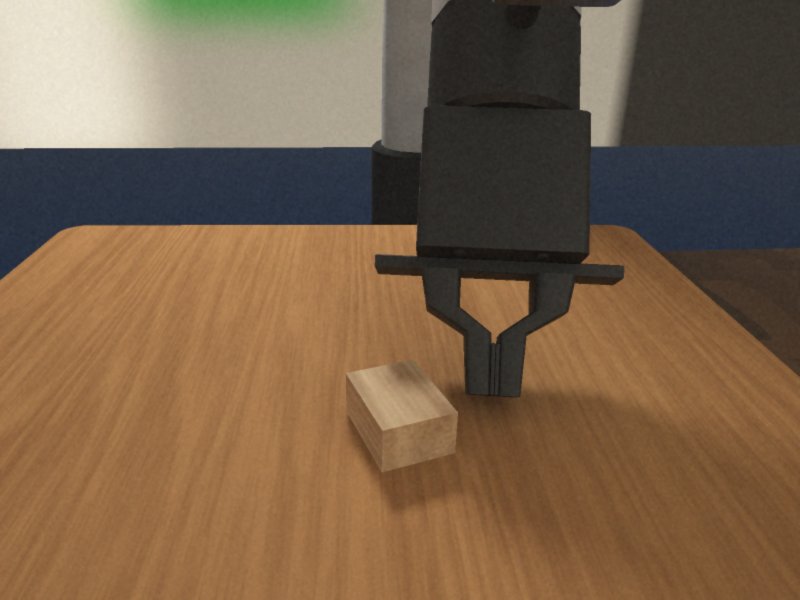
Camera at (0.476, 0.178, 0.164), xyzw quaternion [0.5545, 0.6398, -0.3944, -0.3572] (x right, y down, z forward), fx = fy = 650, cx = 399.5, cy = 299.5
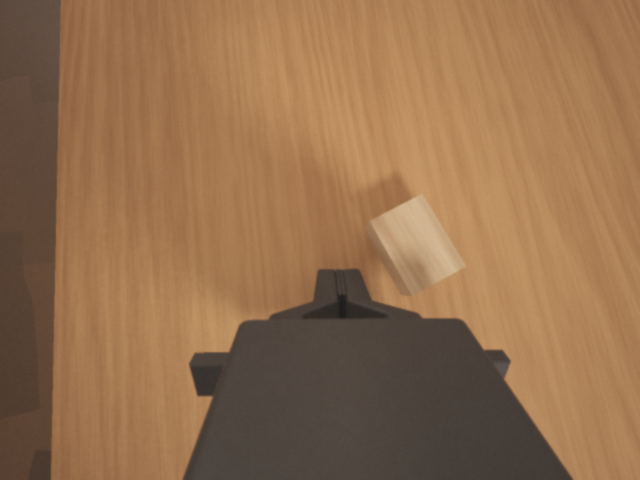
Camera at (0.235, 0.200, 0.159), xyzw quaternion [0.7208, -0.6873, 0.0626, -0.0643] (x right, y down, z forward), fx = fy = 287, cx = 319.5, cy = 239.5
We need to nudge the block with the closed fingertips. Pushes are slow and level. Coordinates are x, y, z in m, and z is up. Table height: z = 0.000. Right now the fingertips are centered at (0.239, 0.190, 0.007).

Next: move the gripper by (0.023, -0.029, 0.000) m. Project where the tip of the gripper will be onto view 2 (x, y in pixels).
(392, 245)

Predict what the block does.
It slides, and turns clockwise by about 25° (seen from above).
